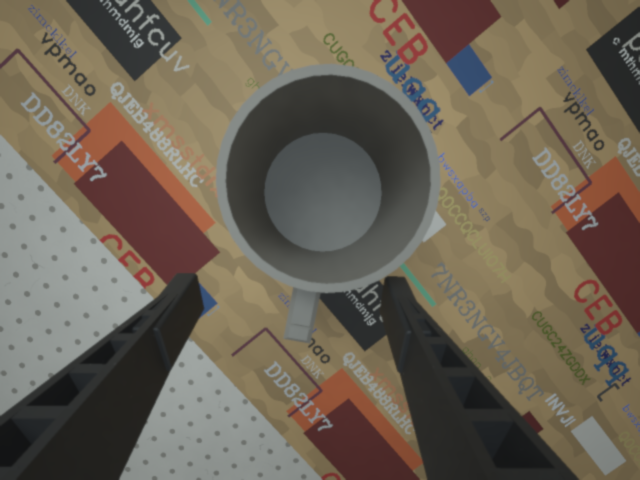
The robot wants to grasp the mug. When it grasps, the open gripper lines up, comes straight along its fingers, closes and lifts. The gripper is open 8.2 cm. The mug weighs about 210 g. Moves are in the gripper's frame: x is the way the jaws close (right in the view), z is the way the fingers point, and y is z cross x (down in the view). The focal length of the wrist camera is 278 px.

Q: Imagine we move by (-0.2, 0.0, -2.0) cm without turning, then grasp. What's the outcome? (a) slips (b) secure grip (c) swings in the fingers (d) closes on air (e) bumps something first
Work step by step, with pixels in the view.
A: Open fingertips: (176, 324) and (386, 327)
Their height above the table: 7.8 cm
Way in: clear.
Between the pads: nothing. They close 0.7 cm short of it.
Answer: d
